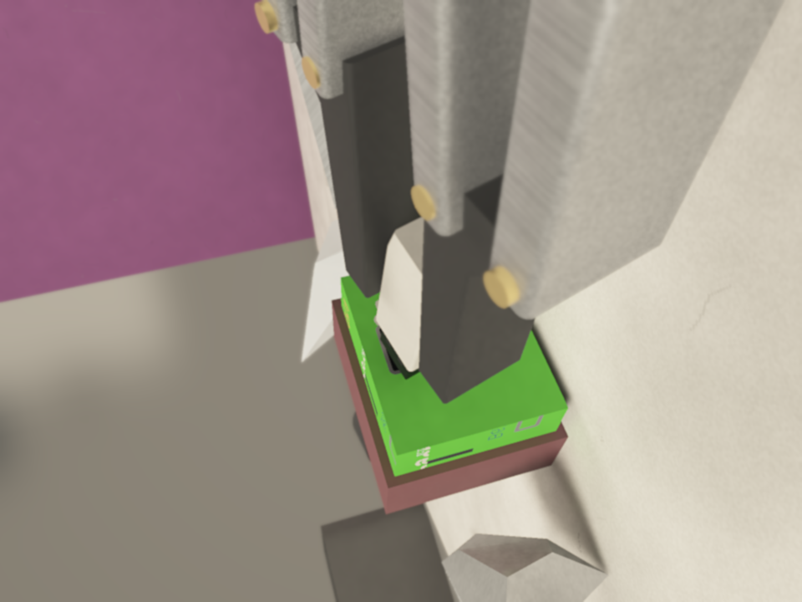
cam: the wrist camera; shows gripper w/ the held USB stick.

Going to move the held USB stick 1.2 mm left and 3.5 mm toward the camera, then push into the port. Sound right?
No. That move goes the wrong way. Tilt the held USB stick's back end 4° left and 11° away from the camera, pivoting on its leading end. Twist it 15° clockwise, as seen from its back end. Move the held USB stick 1.2 mm left and 3.5 mm away from the camera. Then push it straight in.
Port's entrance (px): (395, 347)
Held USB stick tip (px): (400, 355)
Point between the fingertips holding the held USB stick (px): (429, 311)
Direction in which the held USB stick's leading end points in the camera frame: [-0.09, 0.38, 0.92]
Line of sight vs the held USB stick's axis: 19°
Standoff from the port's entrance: 2.5 mm
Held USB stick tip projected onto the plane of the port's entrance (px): (399, 360)
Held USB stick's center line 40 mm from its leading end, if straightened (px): (408, 251)
